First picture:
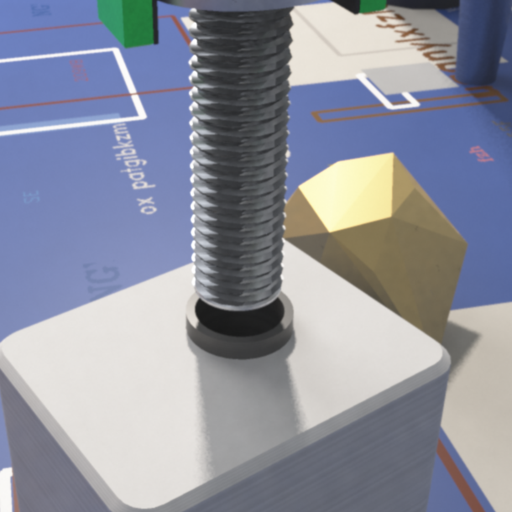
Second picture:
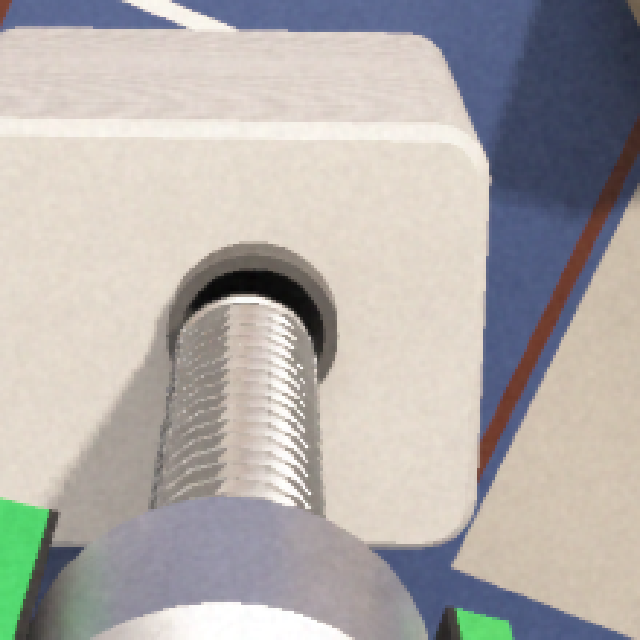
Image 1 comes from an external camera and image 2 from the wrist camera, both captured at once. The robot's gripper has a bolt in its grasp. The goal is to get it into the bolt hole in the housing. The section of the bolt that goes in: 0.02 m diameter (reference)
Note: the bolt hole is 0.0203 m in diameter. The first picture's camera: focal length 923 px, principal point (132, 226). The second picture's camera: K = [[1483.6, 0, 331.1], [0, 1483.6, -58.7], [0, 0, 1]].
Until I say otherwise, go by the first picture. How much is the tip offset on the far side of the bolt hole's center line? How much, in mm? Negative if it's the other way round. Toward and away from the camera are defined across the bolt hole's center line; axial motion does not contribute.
-0.8
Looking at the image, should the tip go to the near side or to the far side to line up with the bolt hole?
far side
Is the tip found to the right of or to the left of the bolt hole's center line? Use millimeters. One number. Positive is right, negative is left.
-0.5
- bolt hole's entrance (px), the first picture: (239, 309)
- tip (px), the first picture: (237, 287)
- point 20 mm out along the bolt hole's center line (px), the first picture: (240, 233)
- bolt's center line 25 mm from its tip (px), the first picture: (238, 187)
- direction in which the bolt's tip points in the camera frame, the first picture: [0.05, 0.86, 0.51]
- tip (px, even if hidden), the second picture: (244, 359)
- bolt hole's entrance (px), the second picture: (252, 336)
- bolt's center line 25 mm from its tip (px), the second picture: (239, 451)
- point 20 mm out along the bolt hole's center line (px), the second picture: (248, 403)
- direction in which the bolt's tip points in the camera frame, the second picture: [-0.03, -0.16, 0.99]
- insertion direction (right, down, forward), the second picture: [-0.03, -0.17, 0.99]
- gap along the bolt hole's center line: 6.7 mm
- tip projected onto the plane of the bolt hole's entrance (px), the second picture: (246, 338)
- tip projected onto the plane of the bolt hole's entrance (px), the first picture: (237, 311)
